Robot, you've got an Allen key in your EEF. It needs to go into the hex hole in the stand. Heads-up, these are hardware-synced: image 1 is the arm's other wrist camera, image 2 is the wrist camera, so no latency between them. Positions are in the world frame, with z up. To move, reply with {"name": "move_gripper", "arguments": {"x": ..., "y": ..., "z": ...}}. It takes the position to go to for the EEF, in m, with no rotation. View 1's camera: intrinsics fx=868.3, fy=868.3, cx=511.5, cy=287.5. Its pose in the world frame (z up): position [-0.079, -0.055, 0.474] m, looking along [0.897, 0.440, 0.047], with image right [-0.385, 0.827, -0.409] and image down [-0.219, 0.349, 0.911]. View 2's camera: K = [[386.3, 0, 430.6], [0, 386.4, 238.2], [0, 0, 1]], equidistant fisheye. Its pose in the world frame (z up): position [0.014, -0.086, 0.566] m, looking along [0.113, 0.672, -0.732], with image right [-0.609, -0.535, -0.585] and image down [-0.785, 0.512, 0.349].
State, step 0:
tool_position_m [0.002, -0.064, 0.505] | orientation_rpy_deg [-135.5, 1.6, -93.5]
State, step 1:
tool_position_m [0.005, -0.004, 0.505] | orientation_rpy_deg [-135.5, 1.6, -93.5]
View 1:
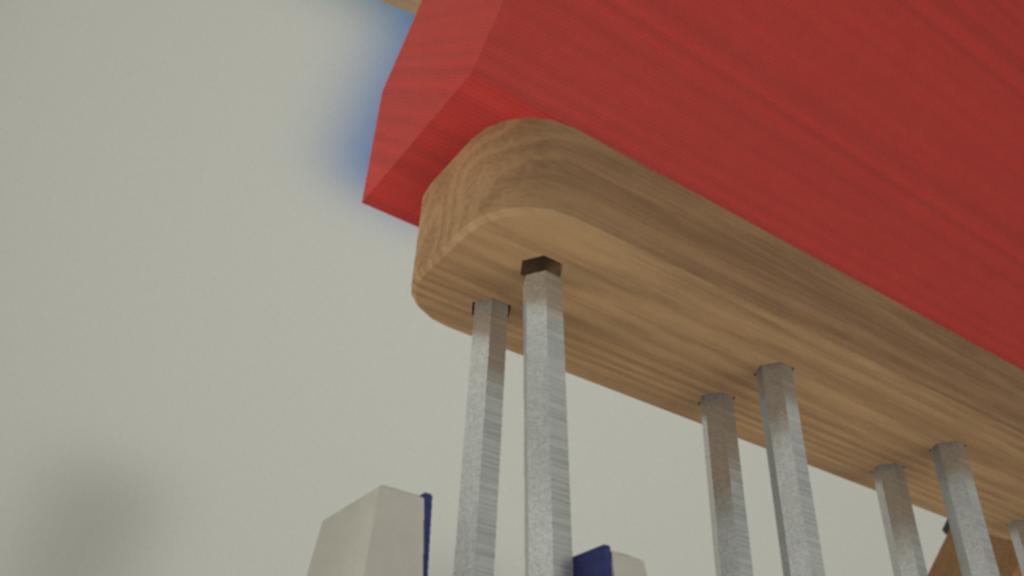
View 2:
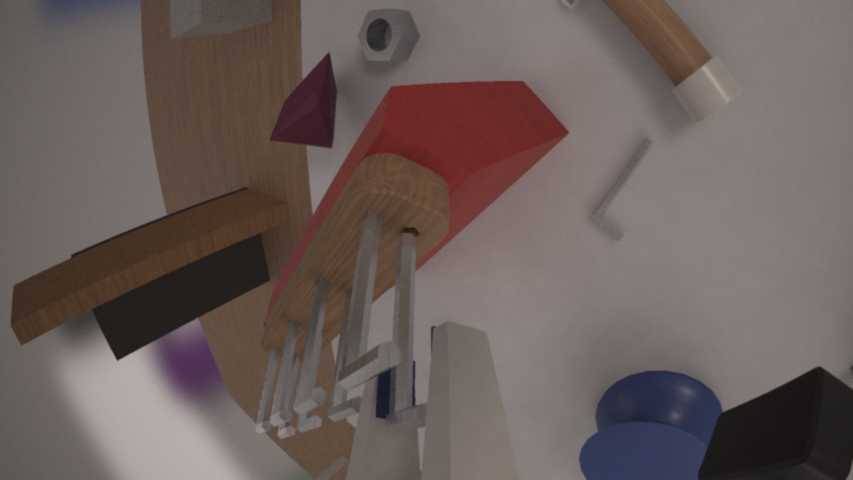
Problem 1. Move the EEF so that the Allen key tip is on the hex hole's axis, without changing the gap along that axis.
{"name": "move_gripper", "arguments": {"x": 0.005, "y": -0.005, "z": 0.505}}
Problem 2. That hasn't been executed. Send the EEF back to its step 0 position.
{"name": "move_gripper", "arguments": {"x": 0.002, "y": -0.064, "z": 0.505}}
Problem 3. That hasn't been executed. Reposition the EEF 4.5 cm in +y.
{"name": "move_gripper", "arguments": {"x": 0.005, "y": 0.041, "z": 0.505}}
